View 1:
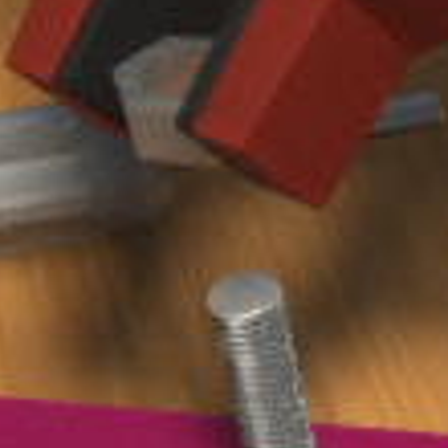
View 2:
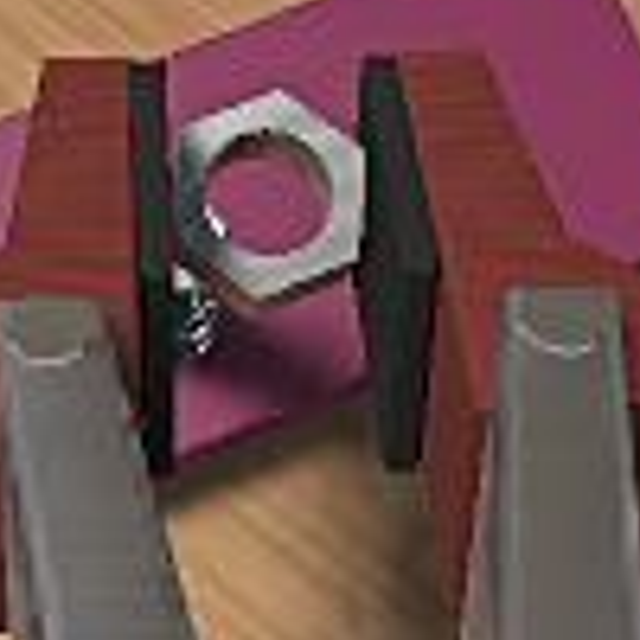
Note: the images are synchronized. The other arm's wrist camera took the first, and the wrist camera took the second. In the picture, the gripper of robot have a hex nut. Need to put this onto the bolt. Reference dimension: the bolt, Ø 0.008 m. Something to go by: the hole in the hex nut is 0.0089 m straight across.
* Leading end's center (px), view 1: (193, 126)
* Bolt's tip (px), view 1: (243, 292)
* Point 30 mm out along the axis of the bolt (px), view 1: (192, 69)
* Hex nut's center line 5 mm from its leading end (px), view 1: (184, 87)
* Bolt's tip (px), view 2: (180, 243)
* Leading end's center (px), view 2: (260, 219)
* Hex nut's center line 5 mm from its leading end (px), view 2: (266, 199)
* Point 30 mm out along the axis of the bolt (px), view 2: (191, 127)
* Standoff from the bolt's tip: 19 mm
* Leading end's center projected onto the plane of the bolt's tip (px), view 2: (245, 281)
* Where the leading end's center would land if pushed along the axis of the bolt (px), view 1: (225, 261)

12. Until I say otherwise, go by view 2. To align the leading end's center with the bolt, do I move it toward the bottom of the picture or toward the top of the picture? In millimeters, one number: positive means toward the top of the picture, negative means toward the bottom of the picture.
3

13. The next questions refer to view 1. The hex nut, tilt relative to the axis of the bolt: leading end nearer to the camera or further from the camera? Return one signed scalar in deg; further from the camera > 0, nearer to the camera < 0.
-1
